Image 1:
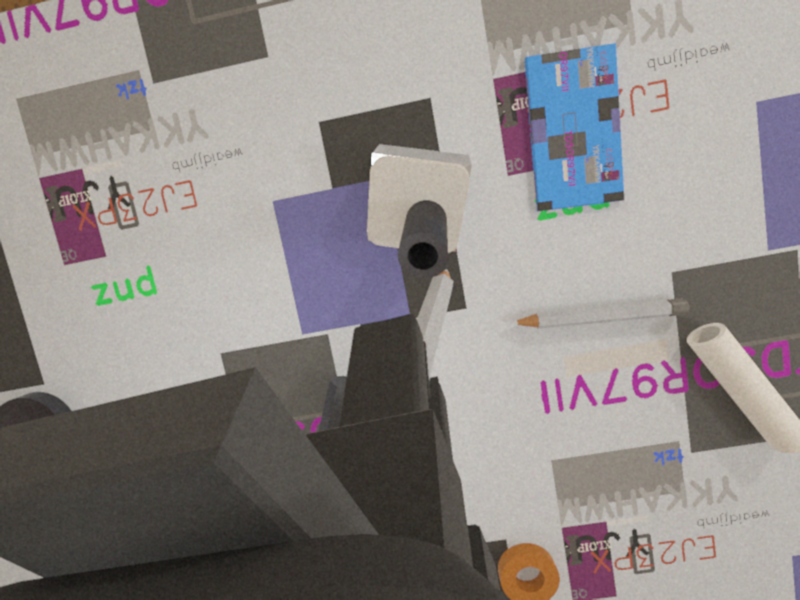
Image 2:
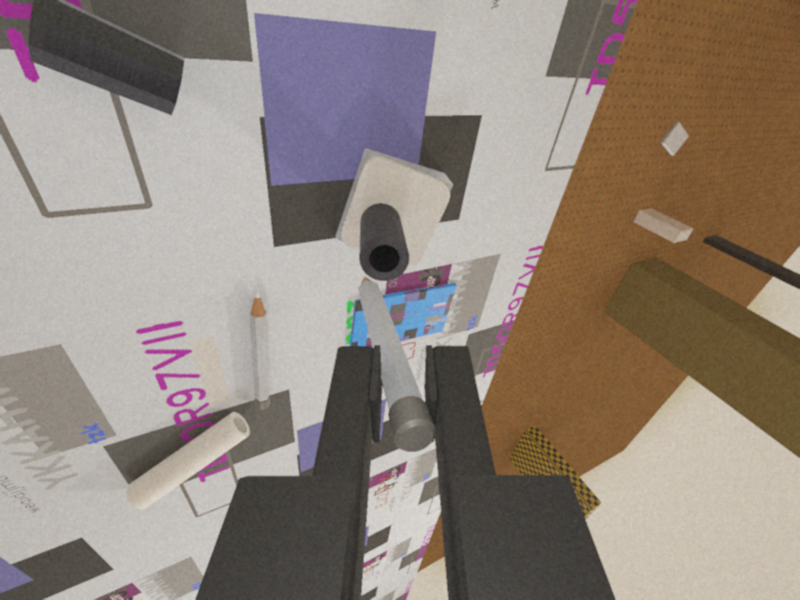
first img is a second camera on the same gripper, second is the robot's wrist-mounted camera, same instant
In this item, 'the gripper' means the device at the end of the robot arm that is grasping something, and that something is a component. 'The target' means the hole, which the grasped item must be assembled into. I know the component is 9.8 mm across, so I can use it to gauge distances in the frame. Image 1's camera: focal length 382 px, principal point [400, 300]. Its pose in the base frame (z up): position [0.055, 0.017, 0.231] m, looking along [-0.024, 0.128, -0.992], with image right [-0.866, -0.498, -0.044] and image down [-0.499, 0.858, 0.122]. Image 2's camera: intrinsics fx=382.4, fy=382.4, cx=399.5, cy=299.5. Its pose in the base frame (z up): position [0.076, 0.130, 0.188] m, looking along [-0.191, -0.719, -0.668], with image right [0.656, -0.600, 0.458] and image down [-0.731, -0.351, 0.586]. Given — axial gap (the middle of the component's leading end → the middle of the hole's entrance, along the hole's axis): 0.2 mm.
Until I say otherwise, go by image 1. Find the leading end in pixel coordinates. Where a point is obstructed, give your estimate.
[446, 270]
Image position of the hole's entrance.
[422, 256]
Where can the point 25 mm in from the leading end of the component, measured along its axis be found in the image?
[439, 293]
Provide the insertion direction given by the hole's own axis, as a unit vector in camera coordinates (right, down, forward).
[0.09, -0.52, 0.85]
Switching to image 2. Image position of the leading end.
[364, 277]
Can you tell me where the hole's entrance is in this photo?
[384, 258]
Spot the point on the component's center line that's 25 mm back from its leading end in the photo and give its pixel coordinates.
[371, 299]
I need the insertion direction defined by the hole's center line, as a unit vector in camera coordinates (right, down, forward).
[-0.08, -0.52, 0.85]
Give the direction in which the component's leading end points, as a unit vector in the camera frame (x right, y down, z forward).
[-0.20, -0.42, 0.89]
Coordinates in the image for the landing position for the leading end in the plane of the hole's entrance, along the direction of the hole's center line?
[364, 276]
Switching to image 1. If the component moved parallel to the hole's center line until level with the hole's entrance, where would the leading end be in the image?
[446, 270]
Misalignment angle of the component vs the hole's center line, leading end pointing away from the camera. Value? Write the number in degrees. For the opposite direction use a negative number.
5
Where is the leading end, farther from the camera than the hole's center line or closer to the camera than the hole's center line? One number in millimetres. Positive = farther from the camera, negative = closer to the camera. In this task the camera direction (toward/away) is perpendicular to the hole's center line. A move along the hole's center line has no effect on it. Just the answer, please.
6.8
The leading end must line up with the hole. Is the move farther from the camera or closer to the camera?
closer
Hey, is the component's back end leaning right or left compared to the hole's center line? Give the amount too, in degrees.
7° left
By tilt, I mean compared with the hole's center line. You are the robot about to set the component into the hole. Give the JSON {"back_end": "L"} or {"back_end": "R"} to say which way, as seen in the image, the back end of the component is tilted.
{"back_end": "L"}
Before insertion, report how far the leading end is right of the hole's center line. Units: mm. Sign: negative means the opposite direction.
10.8
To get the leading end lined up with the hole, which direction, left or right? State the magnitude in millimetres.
10.8 mm left
